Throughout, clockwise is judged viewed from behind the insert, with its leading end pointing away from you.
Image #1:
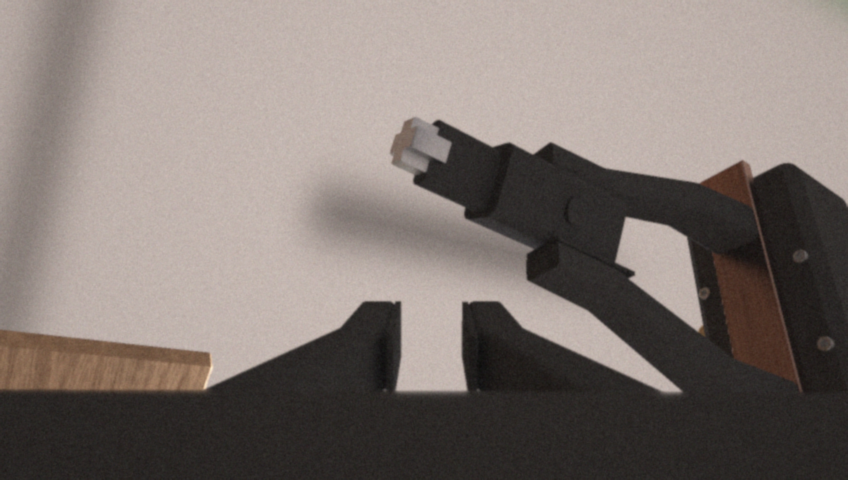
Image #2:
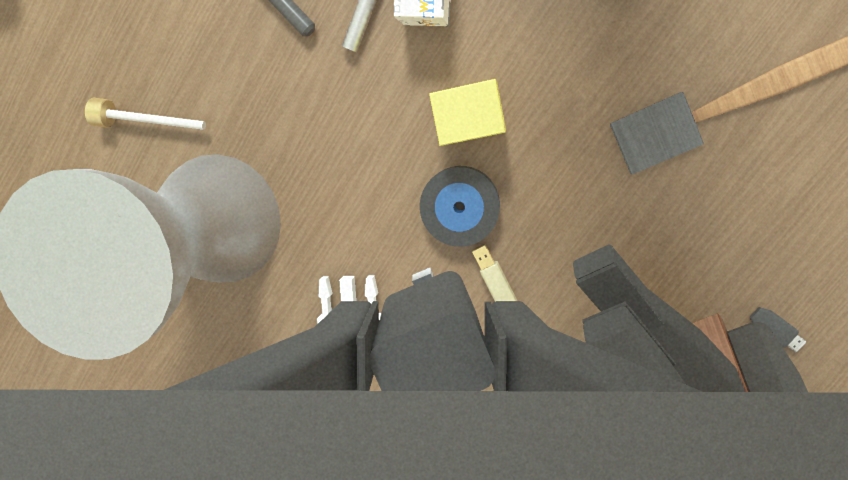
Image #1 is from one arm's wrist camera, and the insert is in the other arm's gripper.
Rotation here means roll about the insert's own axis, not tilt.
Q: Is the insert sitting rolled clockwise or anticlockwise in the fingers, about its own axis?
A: anticlockwise
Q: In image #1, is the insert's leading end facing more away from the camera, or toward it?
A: toward
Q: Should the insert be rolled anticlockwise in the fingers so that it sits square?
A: no
